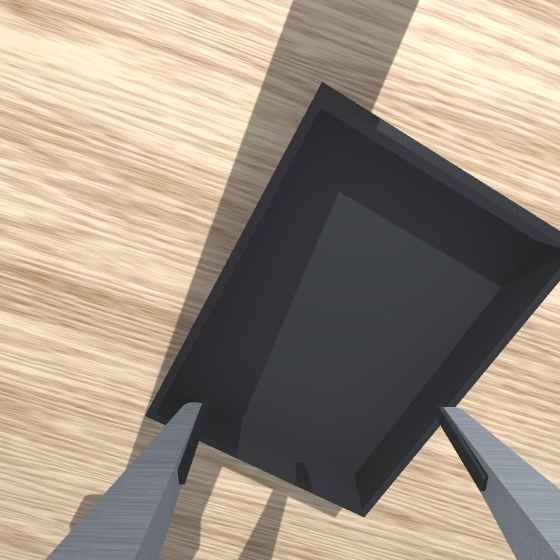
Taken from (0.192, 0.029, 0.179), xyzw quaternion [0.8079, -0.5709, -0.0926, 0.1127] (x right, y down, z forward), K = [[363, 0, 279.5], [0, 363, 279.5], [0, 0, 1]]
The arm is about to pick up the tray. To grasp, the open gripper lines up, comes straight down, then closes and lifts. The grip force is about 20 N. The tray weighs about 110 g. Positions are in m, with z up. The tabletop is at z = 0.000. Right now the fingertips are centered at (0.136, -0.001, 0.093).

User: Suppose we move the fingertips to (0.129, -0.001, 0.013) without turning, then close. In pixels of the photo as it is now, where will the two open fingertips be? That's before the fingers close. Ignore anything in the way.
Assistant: (237, 316) and (365, 318)

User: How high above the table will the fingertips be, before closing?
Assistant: 0.013 m

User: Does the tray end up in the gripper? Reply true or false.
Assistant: false
